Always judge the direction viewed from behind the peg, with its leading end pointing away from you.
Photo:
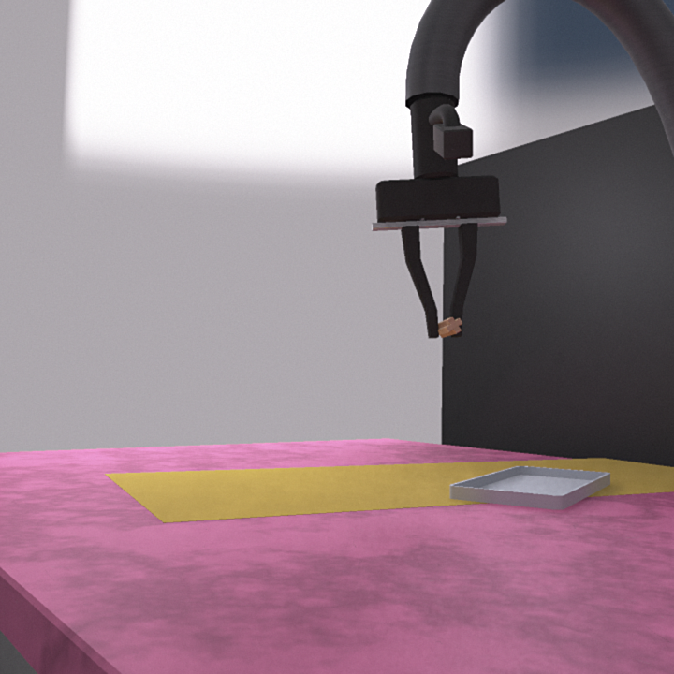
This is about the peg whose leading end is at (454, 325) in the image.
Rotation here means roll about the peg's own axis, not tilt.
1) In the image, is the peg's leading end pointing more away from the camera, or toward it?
Toward

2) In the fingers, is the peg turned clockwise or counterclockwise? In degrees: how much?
Clockwise, 31°
